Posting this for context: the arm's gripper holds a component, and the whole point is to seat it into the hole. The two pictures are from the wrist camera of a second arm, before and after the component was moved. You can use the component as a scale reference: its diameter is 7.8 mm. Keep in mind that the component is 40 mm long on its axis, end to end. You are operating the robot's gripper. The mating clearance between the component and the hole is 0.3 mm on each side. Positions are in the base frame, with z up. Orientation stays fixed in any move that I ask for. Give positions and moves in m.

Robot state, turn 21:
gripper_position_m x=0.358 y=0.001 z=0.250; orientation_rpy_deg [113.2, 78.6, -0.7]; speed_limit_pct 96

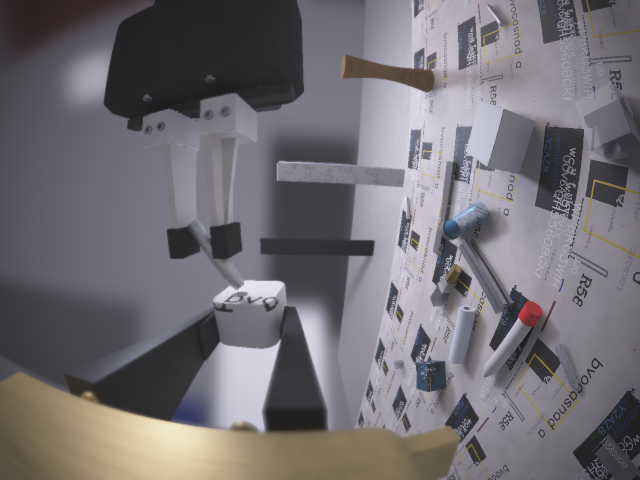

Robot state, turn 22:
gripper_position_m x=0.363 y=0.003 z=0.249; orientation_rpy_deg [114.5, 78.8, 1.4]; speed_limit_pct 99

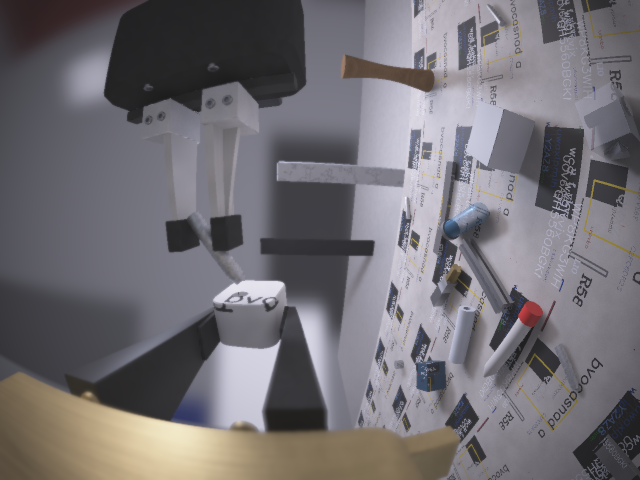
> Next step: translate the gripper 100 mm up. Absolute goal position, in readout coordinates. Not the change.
x=0.363 y=0.003 z=0.349
